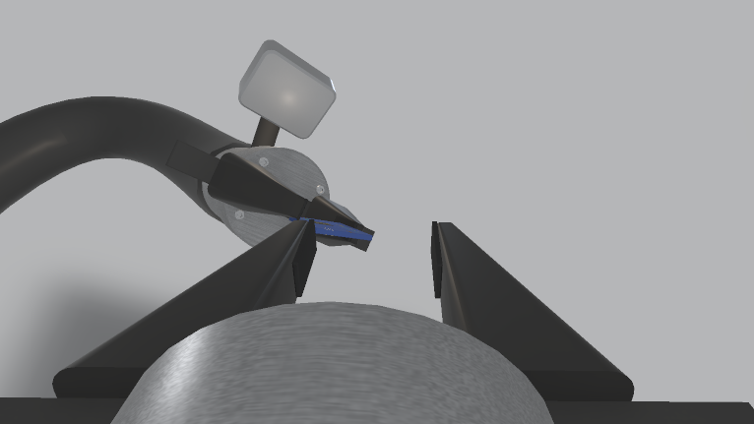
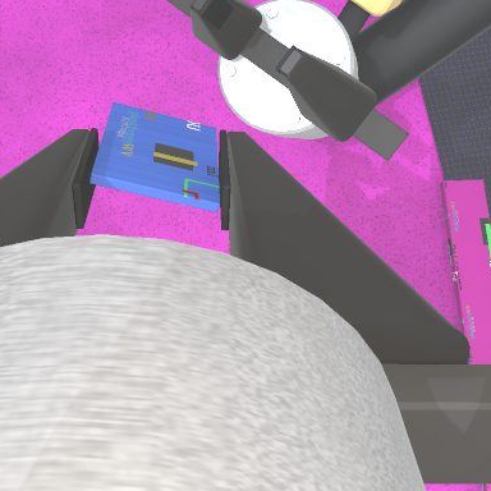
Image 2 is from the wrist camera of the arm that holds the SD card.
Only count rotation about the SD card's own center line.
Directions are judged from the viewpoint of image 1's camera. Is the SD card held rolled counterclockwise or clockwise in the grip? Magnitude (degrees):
Counterclockwise, 15 degrees

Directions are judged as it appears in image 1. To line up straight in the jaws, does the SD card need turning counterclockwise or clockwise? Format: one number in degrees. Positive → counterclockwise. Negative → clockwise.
-15
